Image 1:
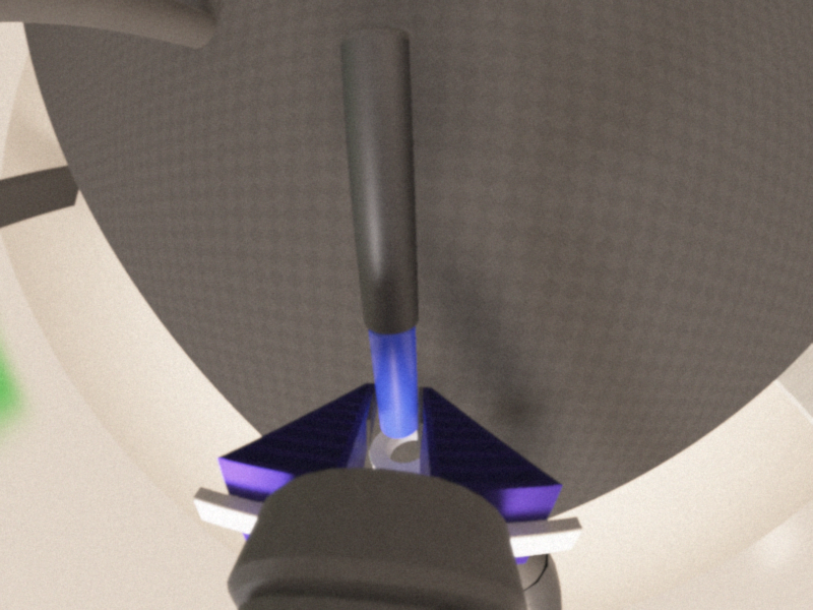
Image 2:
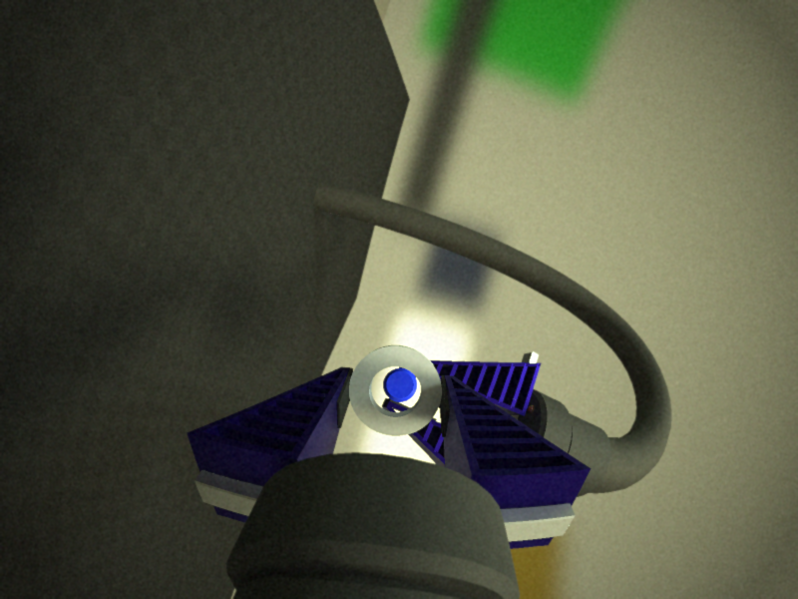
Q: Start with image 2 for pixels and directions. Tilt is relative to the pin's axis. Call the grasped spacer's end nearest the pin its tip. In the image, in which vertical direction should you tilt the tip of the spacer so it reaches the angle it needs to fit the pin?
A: Down

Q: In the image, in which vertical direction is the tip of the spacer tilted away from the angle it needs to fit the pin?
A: Up

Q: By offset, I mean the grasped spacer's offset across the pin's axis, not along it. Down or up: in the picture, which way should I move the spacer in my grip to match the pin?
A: up

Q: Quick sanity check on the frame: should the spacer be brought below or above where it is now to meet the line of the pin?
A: Above

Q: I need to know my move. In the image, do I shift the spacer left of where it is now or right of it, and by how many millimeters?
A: Right of it, 1.8 mm

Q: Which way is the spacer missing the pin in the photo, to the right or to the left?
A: It's missing it to the left.
